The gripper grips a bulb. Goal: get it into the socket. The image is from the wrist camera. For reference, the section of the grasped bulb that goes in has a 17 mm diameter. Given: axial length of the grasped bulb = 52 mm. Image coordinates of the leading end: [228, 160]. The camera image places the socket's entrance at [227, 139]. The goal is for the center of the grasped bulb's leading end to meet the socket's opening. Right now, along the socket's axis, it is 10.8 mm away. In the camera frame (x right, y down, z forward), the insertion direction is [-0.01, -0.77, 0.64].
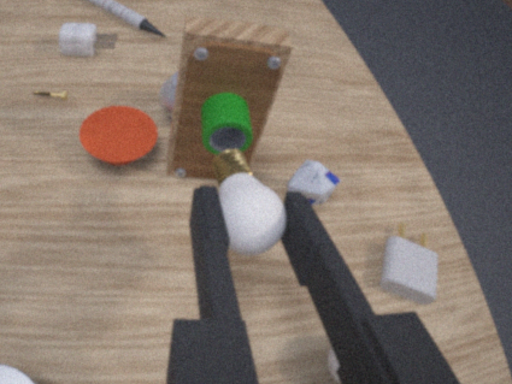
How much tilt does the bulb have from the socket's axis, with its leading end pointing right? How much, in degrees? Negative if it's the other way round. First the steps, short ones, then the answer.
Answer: Leading end at [228, 160]
50 mm back along its center line: [258, 244]
If it were straight, that would be at [235, 250]
The difference has a component of 23.3 px right
At about 2.39 px/mm, that's 23.3 / 2.39 = 9.7 mm
Its back end leans asin(9.7 / 50) = 11° that way, so its leading end points left
Final answer: -11
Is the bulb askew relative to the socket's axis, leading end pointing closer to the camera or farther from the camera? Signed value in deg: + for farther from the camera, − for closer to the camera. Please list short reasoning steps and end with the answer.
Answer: If it were straight, the bulb would be seen about 49° from end-on
It's seen about 48° from end-on
Its back end leans 49 - 48 = 1° closer to the camera, so its leading end points farther from the camera
Final answer: +1
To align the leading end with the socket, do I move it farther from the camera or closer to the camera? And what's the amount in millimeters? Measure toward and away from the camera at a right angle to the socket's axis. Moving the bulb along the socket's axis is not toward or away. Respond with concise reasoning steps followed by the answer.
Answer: Leading end at [228, 160], socket at [227, 139]
Gap along the axis ≈ 10.8 mm
Pushed straight in, it lands at [226, 144]
Its miss has a component of 4.5 px farther from the camera
Scale that way ≈ 1.35 px/mm
Offset = 4.5 / 1.35 = 3.3 mm
Final answer: Closer, 3.3 mm
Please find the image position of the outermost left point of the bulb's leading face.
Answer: [213, 164]
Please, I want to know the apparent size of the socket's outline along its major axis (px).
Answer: 36 px
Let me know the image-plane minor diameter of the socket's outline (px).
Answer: 25 px
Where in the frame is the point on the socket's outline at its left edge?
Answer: [209, 141]
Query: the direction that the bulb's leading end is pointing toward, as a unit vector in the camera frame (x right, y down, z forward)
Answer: [-0.20, -0.71, 0.67]
